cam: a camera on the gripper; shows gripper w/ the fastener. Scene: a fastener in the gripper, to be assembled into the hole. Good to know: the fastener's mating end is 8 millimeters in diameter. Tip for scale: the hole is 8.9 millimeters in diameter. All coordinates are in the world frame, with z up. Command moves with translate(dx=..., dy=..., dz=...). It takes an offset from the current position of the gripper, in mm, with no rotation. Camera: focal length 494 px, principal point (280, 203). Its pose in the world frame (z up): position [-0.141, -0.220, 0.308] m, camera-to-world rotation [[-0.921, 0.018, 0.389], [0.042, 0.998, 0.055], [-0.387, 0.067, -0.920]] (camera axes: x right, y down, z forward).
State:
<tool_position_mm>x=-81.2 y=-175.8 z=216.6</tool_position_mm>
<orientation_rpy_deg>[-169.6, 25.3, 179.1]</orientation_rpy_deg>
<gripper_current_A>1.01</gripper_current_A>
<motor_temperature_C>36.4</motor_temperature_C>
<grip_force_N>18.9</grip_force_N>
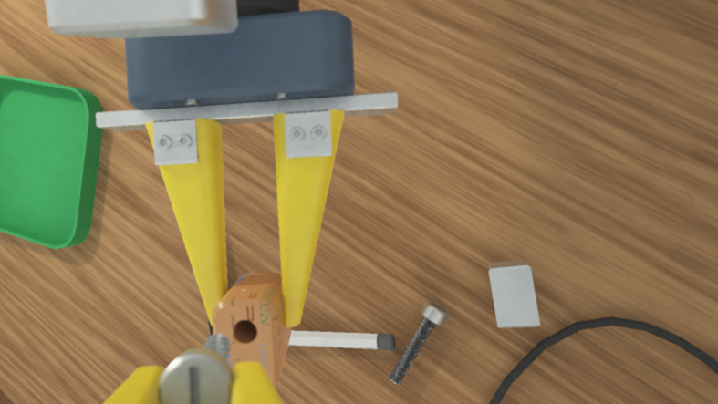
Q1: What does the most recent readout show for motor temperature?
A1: 36.4 C
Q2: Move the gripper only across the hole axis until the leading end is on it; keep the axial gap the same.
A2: translate(dx=-3.7, dy=3.8, dz=-1.2)
